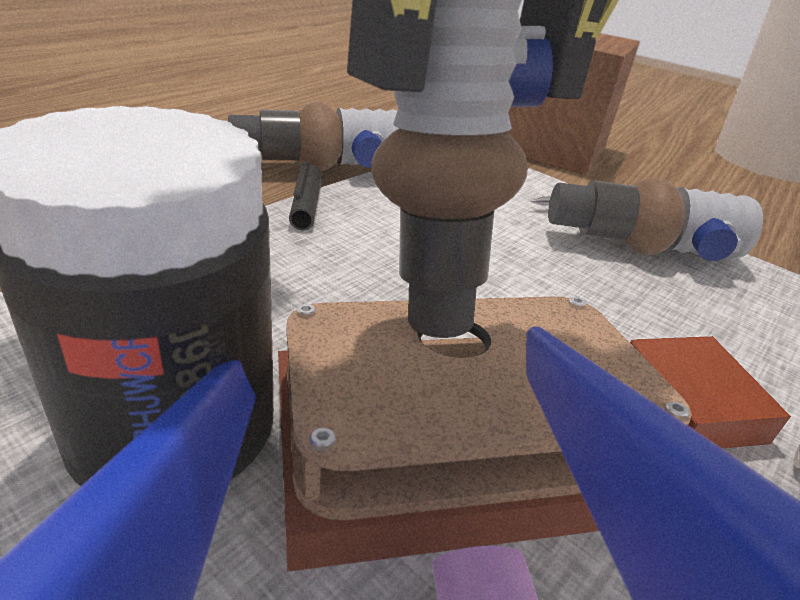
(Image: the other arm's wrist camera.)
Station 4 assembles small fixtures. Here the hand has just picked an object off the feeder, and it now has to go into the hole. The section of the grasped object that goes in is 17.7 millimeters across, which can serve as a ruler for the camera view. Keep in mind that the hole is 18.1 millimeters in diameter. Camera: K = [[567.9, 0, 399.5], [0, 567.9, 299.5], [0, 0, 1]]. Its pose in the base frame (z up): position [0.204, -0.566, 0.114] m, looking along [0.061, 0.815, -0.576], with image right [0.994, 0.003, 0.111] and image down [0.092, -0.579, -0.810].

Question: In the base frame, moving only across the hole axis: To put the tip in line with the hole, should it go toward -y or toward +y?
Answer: -y

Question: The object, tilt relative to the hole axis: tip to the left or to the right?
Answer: right

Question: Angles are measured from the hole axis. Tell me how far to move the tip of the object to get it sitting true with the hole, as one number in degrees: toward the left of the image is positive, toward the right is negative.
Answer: 5°

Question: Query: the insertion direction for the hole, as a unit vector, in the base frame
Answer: [0.02, -0.10, -0.99]

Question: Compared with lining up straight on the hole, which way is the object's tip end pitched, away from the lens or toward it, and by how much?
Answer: Toward the lens, 4°

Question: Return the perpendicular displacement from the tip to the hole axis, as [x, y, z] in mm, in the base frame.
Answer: [4.0, -1.4, 0.2]

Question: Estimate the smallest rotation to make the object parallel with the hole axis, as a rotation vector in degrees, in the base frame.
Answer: [5, 4, 0]

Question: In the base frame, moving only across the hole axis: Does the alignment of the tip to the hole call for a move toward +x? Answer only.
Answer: yes
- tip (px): (440, 322)
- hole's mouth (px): (454, 335)
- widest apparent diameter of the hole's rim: 67 px
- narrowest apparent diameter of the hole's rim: 36 px
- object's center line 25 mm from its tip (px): (445, 234)
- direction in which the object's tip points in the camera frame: [-0.02, 0.90, 0.43]
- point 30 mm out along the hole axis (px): (471, 233)
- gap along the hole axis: 3.0 mm
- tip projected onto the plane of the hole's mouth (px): (439, 332)
